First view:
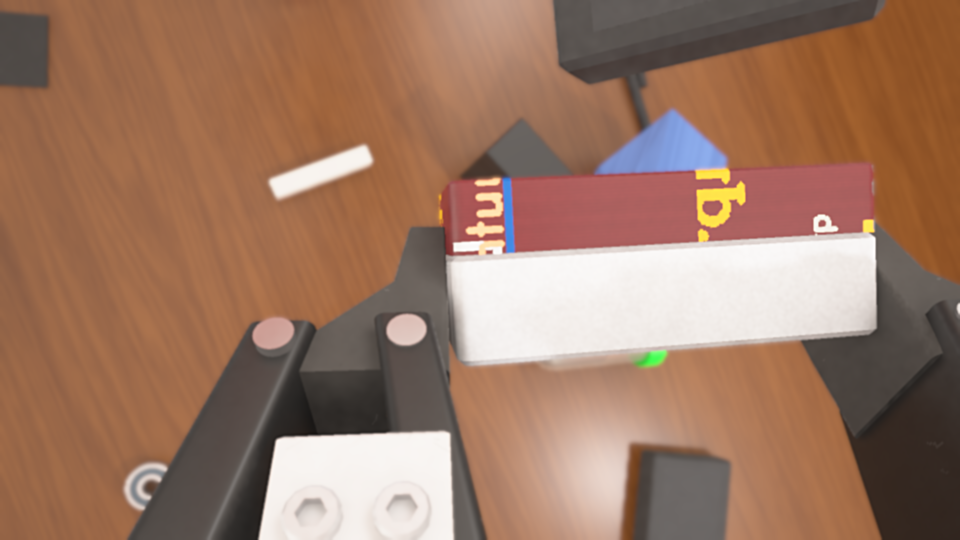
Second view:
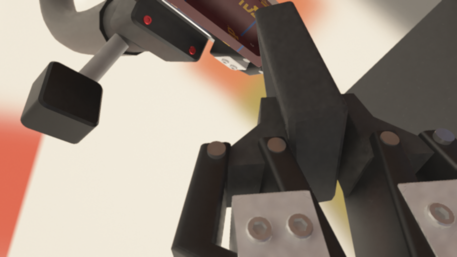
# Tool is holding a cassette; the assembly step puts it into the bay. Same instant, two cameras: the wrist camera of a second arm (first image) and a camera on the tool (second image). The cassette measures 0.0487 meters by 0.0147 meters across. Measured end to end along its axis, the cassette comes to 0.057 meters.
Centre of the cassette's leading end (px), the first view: [710, 47]
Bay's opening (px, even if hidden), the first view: [636, 180]
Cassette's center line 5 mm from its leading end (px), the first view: [707, 17]
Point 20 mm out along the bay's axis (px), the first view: [631, 47]
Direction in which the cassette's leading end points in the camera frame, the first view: [0.10, 0.99, 0.03]
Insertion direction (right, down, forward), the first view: [0.05, 1.00, 0.05]
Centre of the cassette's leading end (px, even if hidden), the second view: [278, 57]
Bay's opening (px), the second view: [236, 18]
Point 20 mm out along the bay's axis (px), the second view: [241, 44]
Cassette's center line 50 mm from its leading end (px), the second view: [310, 150]
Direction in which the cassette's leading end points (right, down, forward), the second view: [-0.09, -0.74, 0.66]
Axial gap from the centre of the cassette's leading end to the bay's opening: 21.5 mm
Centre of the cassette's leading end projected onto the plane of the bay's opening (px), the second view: [268, 29]
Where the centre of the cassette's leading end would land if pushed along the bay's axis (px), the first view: [715, 179]

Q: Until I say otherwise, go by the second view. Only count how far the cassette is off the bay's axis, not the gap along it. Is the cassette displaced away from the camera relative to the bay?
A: Yes

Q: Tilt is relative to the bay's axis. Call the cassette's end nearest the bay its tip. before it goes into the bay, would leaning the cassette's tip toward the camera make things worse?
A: no

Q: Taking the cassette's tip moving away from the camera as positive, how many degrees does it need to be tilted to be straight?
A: -3°

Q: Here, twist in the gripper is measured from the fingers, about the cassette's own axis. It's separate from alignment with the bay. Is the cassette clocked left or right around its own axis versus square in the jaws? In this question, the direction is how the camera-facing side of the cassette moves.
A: Left

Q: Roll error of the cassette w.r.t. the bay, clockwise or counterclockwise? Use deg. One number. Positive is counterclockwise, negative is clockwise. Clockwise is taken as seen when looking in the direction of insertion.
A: -36

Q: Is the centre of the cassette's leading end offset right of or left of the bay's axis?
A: Right
